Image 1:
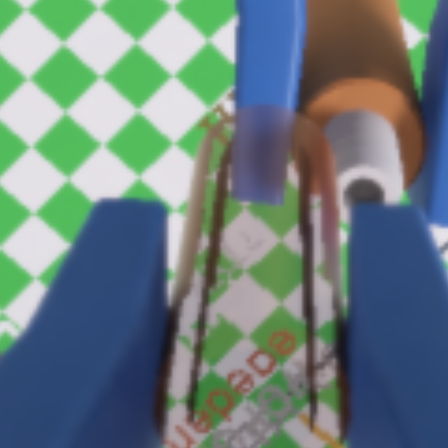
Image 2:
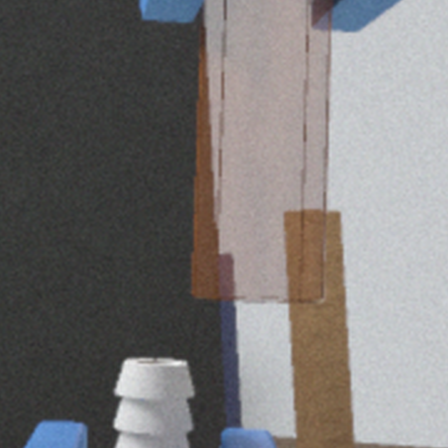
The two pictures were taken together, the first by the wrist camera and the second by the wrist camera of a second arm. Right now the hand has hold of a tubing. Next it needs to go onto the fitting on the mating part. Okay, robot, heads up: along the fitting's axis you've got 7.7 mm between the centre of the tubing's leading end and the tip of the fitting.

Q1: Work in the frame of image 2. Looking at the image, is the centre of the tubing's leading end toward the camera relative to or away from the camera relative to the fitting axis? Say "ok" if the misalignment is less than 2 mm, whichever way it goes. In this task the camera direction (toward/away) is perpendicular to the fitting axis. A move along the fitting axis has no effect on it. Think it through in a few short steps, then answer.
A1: Image 2: leading end at (257, 299), fitting at (155, 362)
Image 1: leading end at (264, 171), fitting at (363, 197)
Let g be the gap along the axis, d the offset away from image 2's camera, and s the offset to the right in image 2
s ≈ 11.2 mm
In image 2 it looks 7.2 mm out along the axis: 0.99 g + 0.1 d = 7.2
In image 1 it looks -3.5 mm out along the axis: 0.39 g + 0.89 d - 0.24 s = -3.5
Solving: g = 7.7 mm, d = -4.3 mm
Answer: Toward
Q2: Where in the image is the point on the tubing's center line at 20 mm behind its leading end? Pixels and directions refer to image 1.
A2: (260, 257)
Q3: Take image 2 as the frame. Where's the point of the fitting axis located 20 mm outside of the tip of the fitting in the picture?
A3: (162, 187)
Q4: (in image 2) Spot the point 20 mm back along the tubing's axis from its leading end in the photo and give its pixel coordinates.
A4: (263, 118)
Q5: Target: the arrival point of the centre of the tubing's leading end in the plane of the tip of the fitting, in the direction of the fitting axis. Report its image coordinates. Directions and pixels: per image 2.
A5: (255, 370)
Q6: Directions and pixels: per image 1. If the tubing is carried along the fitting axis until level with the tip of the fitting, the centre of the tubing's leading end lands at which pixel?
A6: (266, 143)
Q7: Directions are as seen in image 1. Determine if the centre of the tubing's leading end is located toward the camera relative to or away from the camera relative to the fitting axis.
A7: Toward
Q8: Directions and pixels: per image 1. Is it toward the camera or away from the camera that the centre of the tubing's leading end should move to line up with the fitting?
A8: Away
